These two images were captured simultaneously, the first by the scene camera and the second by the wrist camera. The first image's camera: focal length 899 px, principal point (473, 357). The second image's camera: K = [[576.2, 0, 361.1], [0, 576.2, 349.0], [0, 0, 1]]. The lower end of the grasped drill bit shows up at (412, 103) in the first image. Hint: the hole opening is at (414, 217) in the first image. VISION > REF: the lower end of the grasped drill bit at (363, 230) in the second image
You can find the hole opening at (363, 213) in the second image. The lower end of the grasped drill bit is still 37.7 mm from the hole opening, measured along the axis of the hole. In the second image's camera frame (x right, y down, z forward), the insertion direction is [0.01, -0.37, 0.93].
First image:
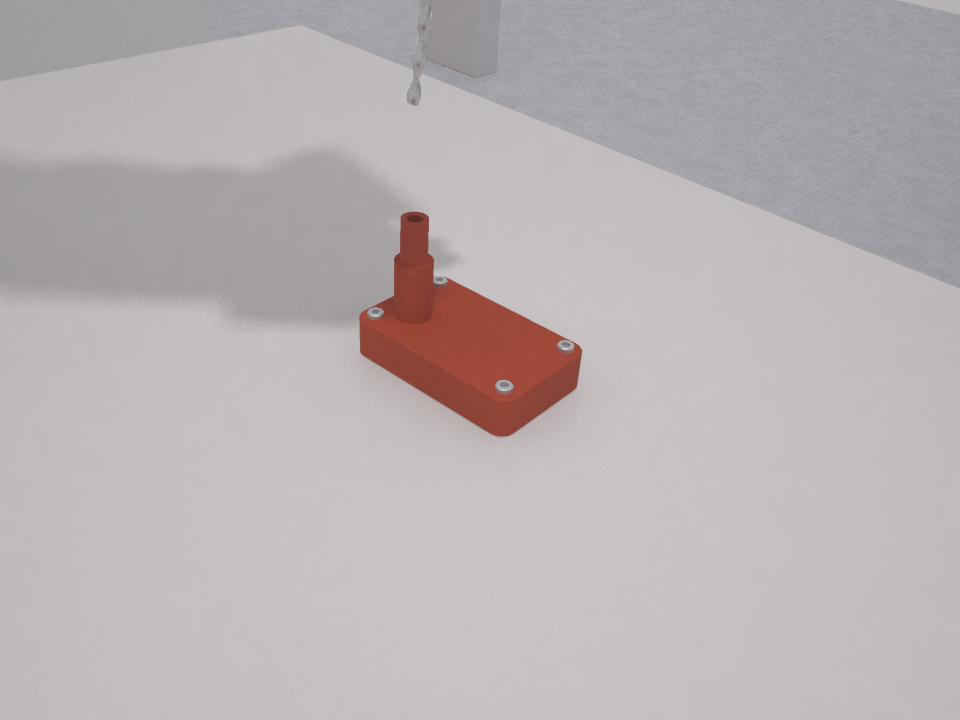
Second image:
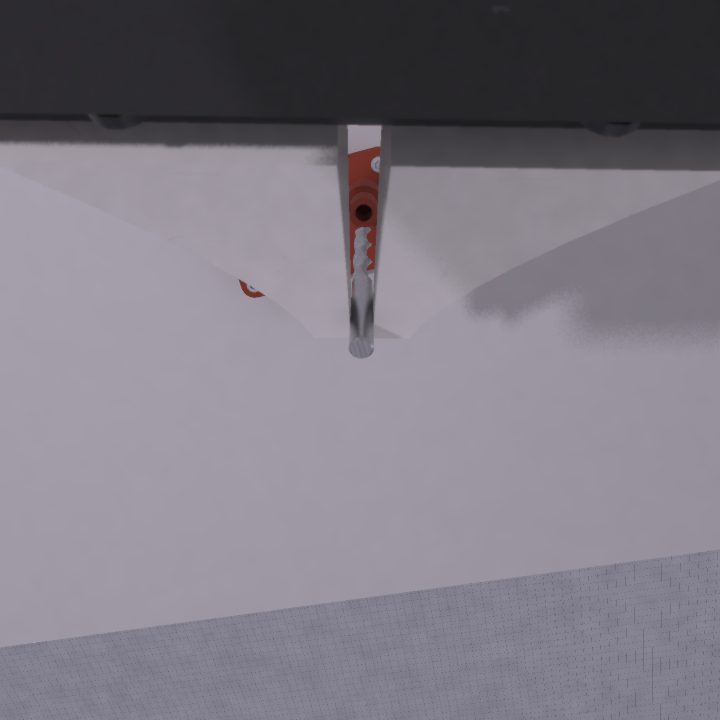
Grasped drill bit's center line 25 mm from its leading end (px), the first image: (425, 16)
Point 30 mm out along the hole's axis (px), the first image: (416, 128)
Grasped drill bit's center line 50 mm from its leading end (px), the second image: (361, 327)
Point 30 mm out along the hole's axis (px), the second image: (363, 230)
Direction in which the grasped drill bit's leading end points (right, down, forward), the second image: [0.01, -0.51, 0.86]
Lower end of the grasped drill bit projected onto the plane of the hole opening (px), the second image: (363, 208)
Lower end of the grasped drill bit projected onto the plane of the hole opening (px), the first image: (410, 218)

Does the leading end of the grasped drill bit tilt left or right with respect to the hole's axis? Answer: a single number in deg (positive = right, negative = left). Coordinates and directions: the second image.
0

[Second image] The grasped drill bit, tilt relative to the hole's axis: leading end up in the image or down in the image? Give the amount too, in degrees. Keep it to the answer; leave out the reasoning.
Up, 9°

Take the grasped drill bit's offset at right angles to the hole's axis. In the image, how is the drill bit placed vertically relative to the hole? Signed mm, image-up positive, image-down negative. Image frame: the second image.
+1 mm
